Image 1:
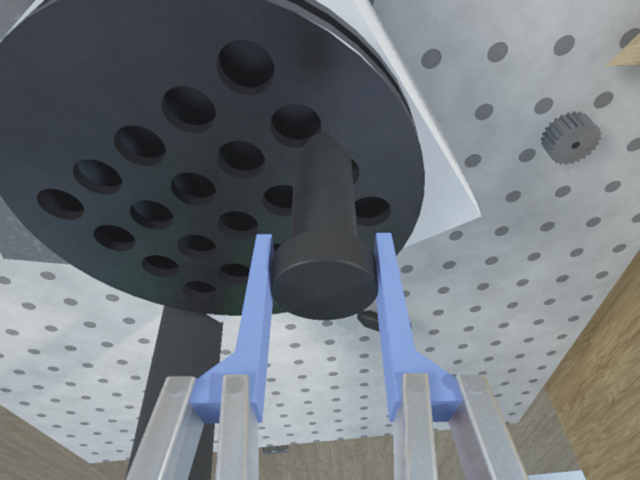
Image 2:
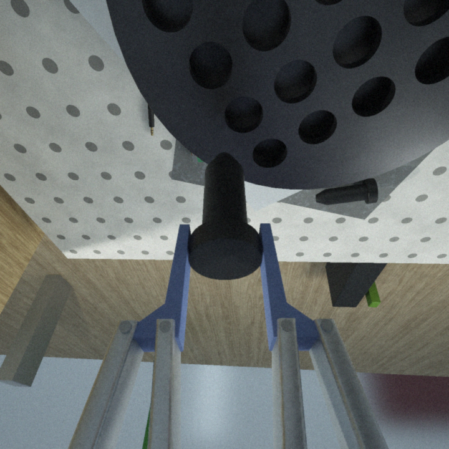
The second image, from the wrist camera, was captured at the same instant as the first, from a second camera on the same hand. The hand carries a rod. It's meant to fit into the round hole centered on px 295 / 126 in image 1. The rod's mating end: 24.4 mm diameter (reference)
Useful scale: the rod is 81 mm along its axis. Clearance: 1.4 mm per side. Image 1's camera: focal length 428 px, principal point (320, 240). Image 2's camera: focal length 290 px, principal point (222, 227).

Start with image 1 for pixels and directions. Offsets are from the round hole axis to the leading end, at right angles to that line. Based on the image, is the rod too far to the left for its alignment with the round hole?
No
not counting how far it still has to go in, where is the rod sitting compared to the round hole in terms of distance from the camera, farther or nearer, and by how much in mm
nearer, 14.0 mm
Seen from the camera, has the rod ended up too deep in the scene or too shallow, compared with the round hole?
Too shallow
